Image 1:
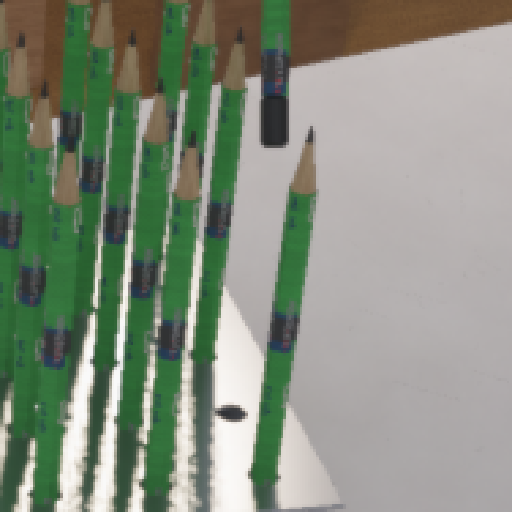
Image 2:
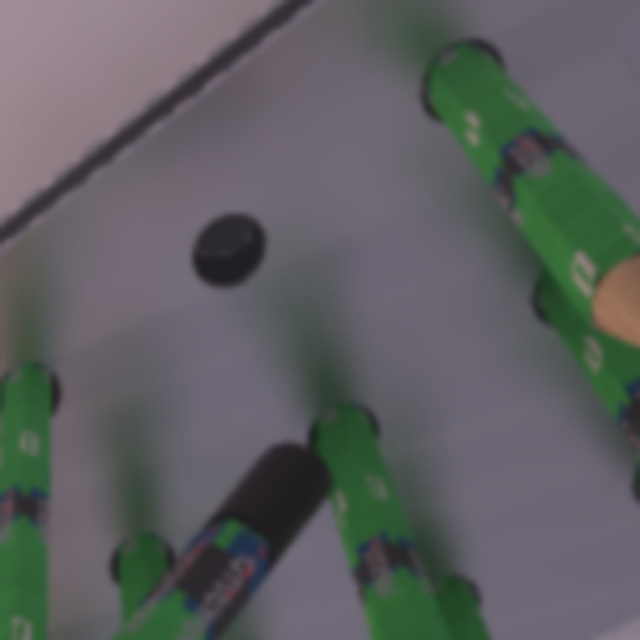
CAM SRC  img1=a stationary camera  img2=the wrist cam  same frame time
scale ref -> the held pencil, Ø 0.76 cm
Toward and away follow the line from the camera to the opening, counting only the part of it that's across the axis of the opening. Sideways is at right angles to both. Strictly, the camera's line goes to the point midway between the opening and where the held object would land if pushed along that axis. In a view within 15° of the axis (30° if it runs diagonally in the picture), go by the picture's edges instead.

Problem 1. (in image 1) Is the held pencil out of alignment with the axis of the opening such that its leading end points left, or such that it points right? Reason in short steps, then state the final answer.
Leading end at (274, 147)
30 mm back along its center line: (275, 34)
If it were straight, that would be at (287, 42)
The difference has a component of 12.9 px left
At about 3.81 px/mm, that's 12.9 / 3.81 = 3.4 mm
Its back end leans asin(3.4 / 30) = 7° that way, so its leading end points right
Final answer: Right
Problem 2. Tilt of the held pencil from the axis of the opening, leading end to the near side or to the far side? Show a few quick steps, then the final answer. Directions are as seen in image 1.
If it were straight, the held pencil would be seen about 64° from end-on
It's seen about 95° from end-on
Its back end leans 95 - 64 = 31° to the far side, so its leading end points to the near side
Final answer: Near side
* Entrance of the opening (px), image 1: (231, 413)
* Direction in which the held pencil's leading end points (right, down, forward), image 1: [-0.02, 1.00, -0.03]
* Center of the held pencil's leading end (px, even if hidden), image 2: (297, 472)
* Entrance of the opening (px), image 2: (229, 251)
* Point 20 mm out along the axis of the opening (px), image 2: (240, 295)
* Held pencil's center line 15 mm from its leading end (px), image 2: (224, 564)
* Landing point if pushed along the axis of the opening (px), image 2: (233, 231)
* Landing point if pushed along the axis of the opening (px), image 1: (239, 416)
